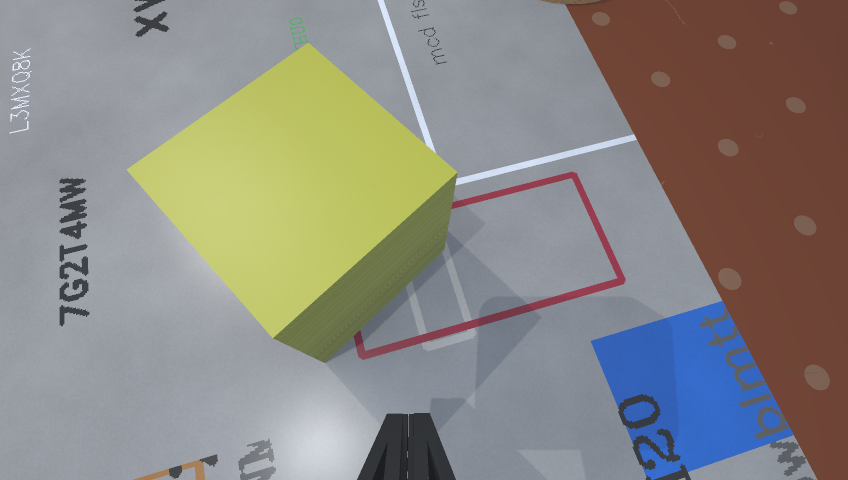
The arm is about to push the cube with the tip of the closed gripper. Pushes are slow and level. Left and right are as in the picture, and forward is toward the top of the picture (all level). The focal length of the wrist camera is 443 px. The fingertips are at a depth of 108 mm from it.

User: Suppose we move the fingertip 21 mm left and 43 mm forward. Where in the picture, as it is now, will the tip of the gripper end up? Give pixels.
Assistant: (332, 256)

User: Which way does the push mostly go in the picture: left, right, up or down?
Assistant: up

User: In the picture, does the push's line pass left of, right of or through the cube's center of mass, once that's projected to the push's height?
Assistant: Through it

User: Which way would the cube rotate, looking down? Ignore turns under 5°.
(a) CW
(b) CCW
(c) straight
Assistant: c
